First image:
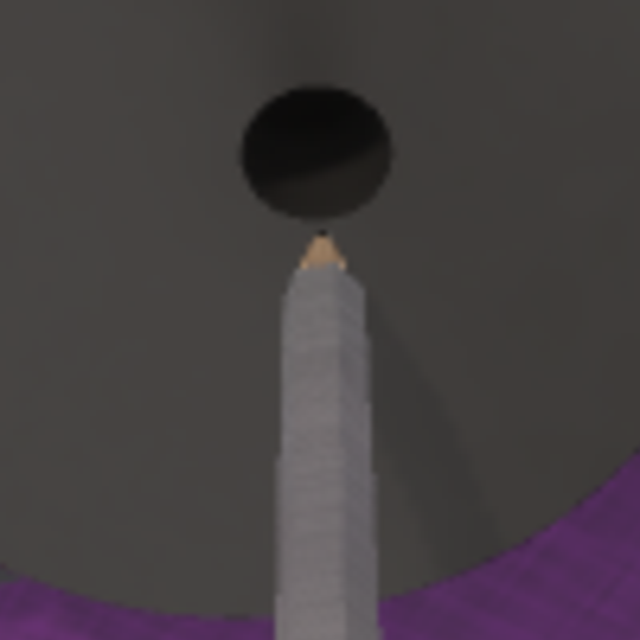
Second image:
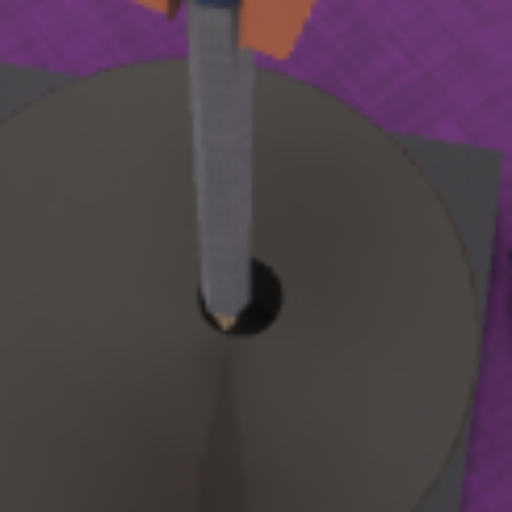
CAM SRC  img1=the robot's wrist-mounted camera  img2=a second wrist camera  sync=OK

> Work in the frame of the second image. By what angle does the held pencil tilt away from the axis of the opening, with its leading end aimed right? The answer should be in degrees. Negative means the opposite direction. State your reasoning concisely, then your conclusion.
Leading end at [226, 329]
50 mm back along its center line: [224, 207]
If it were straight, that would be at [235, 226]
The difference has a component of 13.5 px left
At about 6.64 px/mm, that's 13.5 / 6.64 = 2.0 mm
Its tail end leans asin(2.0 / 50) = 2° that way, so its leading end points right
Answer: 2
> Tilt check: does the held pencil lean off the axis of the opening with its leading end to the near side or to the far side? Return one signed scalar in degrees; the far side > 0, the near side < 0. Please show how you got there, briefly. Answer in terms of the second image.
If it were straight, the held pencil would be seen about 18° from end-on
It's seen about 21° from end-on
Its tail end leans 21 - 18 = 3° to the far side, so its leading end points to the near side
Answer: -3
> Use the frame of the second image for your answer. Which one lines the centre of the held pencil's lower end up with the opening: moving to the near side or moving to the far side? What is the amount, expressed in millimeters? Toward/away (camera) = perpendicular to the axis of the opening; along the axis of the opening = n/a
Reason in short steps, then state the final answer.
The second image: leading end at [226, 329], opening at [240, 296]
The first image: leading end at [322, 232], opening at [316, 154]
Let g be the gap along the axis, d the offset away from the second image's camera, and s the offset to the right in the second image
s ≈ -1.9 mm
In the second image it looks -6.2 mm out along the axis: 0.33 g + 0.94 d + 0.01 s = -6.2
In the first image it looks 8.4 mm out along the axis: 0.44 g - 0.89 d - 0.16 s = 8.4
Solving: g = 3.0 mm, d = -7.6 mm
Answer: 7.6 mm to the far side
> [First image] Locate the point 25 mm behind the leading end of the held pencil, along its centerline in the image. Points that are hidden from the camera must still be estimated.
[324, 342]
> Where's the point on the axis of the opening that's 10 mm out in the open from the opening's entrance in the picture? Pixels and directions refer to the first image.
[322, 196]
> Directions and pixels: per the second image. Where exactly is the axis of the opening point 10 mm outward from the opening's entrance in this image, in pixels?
[242, 277]
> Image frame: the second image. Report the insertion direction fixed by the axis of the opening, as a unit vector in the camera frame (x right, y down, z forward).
[0.00, 0.44, 0.90]
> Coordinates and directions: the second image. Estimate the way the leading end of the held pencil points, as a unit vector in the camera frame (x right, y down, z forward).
[0.03, 0.50, 0.87]
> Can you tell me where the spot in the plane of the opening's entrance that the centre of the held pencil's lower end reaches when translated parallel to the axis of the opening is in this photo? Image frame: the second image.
[226, 334]
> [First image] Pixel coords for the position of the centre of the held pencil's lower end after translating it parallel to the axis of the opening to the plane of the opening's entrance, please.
[320, 219]
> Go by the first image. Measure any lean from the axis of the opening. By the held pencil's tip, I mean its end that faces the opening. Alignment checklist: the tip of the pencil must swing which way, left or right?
left
